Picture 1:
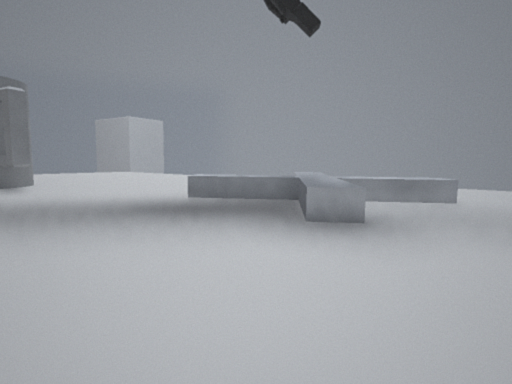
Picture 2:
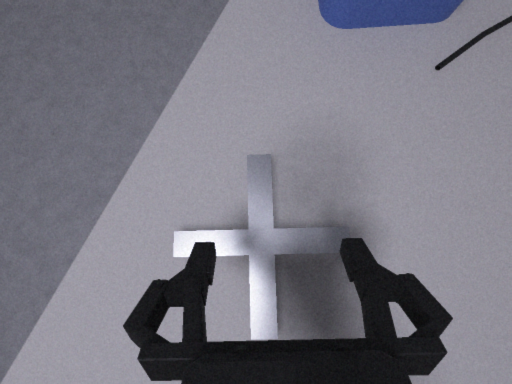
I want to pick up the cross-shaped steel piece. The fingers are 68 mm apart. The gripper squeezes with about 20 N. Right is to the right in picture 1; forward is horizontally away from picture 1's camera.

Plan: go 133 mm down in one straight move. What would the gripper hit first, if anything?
The cross-shaped steel piece
